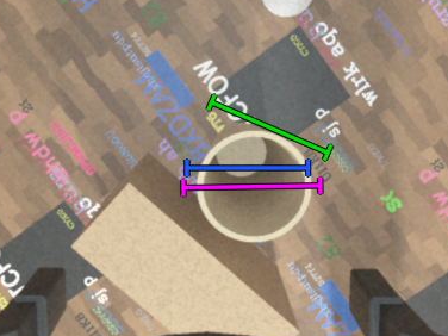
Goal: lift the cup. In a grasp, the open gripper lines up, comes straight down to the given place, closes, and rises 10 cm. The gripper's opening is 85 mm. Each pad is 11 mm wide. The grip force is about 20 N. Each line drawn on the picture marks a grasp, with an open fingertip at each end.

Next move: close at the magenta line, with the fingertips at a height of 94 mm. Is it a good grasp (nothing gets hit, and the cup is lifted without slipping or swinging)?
Yes.
